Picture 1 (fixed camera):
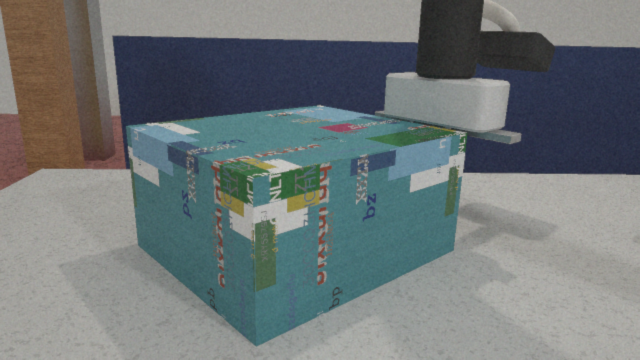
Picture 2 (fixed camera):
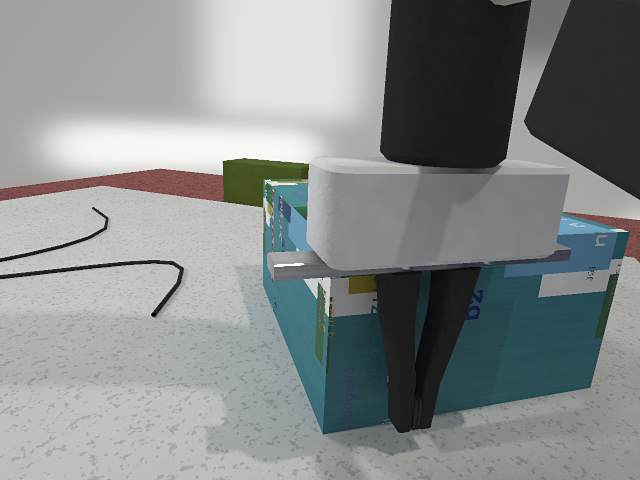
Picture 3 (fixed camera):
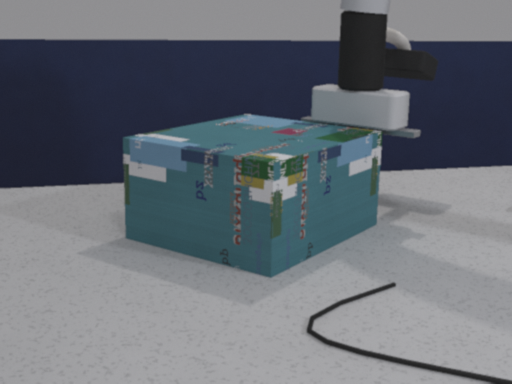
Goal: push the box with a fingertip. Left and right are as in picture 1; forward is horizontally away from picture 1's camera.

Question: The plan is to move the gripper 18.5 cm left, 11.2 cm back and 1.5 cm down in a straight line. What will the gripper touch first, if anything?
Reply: The box
